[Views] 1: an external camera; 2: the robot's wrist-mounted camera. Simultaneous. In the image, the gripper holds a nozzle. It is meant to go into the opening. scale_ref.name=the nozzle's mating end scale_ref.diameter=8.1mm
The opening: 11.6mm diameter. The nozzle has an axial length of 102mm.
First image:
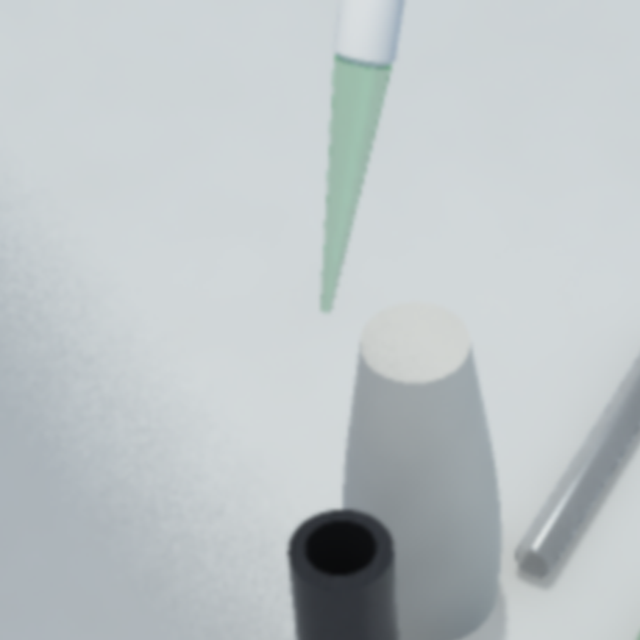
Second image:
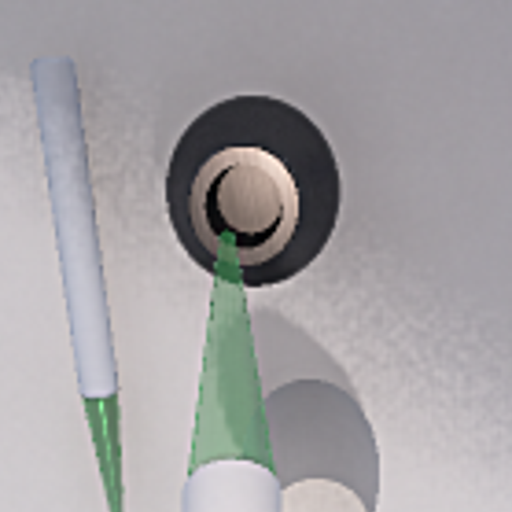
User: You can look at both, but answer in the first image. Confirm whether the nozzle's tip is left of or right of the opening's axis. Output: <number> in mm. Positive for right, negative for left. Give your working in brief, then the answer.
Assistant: Tip at (325, 311), opening at (340, 548)
Gap along the axis ≈ 52.2 mm
Pushed straight in, it lands at (343, 544)
Its miss has a component of 2.8 px right
Scale that way ≈ 6.29 px/mm
Offset = 2.8 / 6.29 = 0.4 mm
=> 0.4
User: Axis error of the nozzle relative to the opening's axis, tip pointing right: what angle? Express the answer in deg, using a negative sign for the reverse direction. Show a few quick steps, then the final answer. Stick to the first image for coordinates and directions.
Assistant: Tip at (325, 311)
30 mm back along its center line: (356, 103)
If it were straight, that would be at (313, 152)
The difference has a component of 47.9 px right
At about 7.32 px/mm, that's 47.9 / 7.32 = 6.5 mm
Its rear end leans asin(6.5 / 30) = 13° that way, so its tip points left
=> -13
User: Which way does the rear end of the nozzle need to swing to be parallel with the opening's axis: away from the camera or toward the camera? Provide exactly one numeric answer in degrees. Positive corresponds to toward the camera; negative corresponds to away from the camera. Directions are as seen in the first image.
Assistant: 29
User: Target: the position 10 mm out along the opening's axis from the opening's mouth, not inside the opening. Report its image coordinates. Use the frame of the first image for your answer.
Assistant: (337, 506)
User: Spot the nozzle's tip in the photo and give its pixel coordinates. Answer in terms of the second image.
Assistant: (227, 237)
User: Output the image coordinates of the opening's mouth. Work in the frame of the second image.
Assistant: (244, 207)
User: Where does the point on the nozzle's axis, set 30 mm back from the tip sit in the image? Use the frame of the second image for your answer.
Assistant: (231, 439)
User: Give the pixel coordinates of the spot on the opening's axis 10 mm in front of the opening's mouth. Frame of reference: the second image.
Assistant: (241, 210)
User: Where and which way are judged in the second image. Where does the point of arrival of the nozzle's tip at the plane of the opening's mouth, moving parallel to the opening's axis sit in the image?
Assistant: (243, 212)
